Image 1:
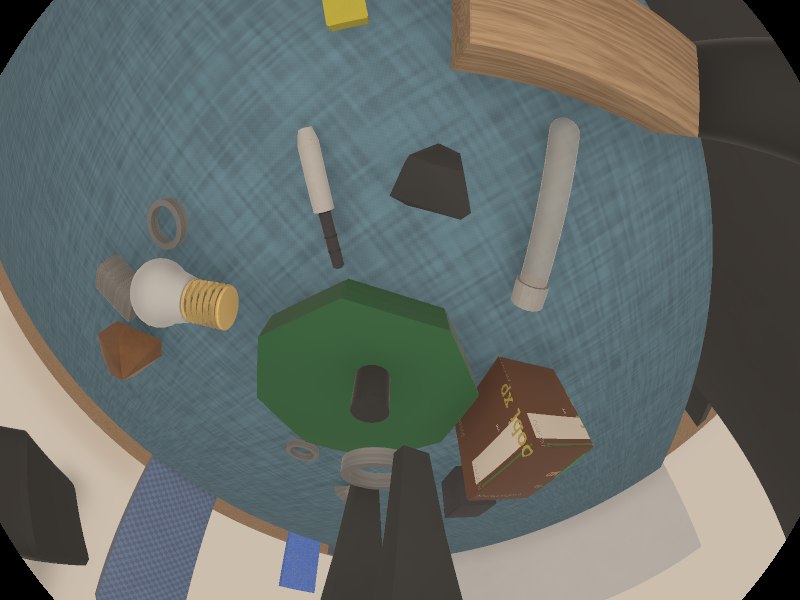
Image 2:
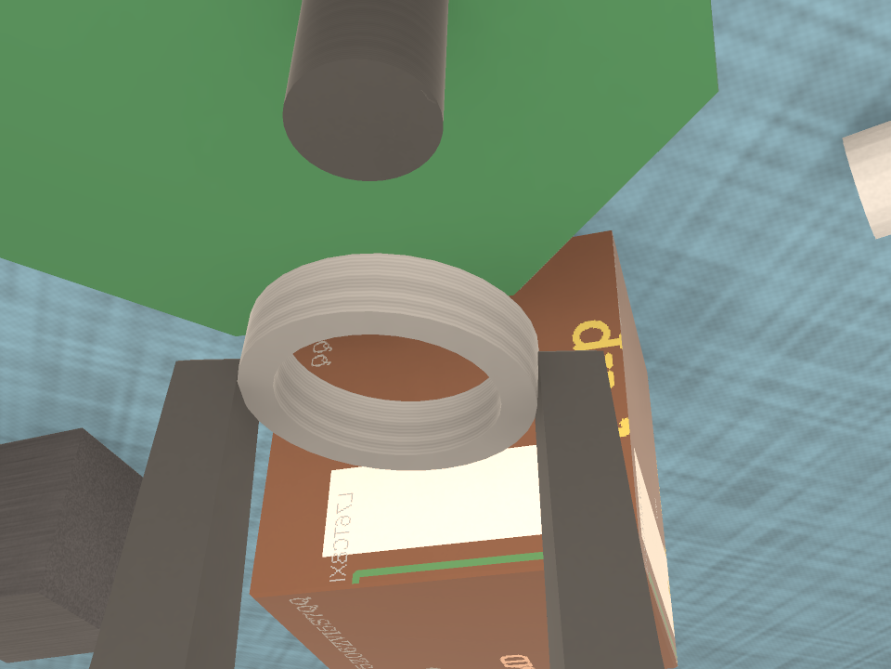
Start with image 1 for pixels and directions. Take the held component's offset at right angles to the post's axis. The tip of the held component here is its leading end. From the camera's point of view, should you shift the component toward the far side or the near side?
The far side
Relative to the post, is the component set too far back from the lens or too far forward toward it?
Too far forward toward the lens, 3 mm.
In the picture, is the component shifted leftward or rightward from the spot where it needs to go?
It's shifted rightward.
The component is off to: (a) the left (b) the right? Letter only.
b
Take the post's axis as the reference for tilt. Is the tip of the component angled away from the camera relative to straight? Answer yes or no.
no
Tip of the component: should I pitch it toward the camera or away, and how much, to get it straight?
Away, 3°
